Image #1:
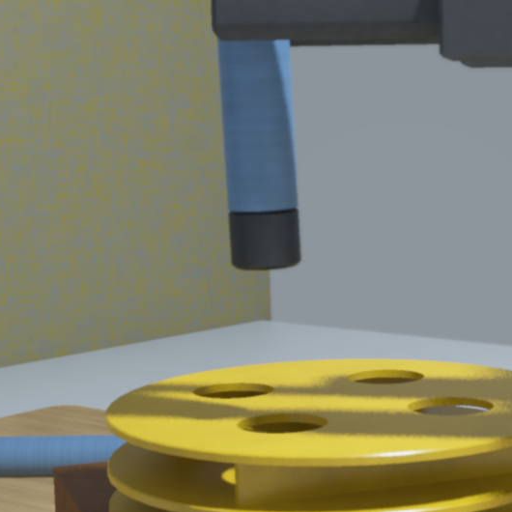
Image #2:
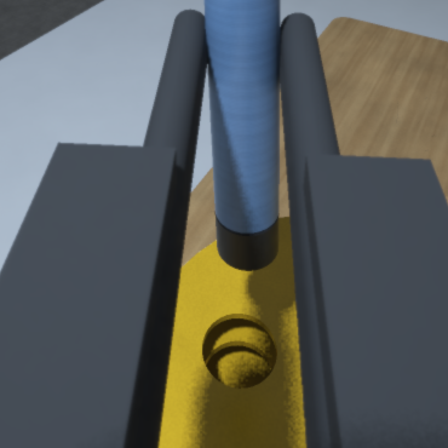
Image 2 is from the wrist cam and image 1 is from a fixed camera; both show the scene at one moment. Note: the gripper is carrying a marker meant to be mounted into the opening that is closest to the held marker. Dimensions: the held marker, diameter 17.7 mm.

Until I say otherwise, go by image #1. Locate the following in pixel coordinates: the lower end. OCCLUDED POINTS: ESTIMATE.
[266, 265]
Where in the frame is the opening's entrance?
[282, 423]
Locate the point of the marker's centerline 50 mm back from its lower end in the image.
[254, 65]
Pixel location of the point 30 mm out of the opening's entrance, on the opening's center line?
[279, 306]
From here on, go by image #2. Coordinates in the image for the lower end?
[247, 247]
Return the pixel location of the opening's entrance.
[239, 348]
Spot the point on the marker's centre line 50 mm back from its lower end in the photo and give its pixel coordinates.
[244, 101]
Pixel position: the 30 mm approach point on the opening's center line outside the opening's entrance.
[241, 282]
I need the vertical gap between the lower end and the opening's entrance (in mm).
40 mm
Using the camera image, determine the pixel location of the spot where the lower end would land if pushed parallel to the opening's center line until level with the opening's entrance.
[244, 338]
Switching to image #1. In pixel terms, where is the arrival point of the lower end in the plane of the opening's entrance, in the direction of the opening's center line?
[270, 421]
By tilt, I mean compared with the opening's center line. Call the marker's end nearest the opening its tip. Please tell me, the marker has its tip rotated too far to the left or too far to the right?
Too far to the right.
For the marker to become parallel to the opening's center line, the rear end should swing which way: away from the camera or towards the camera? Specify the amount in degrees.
away, 2.1°
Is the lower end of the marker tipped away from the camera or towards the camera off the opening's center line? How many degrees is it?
away, 2.1°
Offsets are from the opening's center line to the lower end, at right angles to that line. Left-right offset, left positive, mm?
3 mm
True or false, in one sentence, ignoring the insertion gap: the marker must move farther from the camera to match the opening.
False, it must not move farther from the camera.
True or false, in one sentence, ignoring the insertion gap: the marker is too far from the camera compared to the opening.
True, it is too far from the camera.
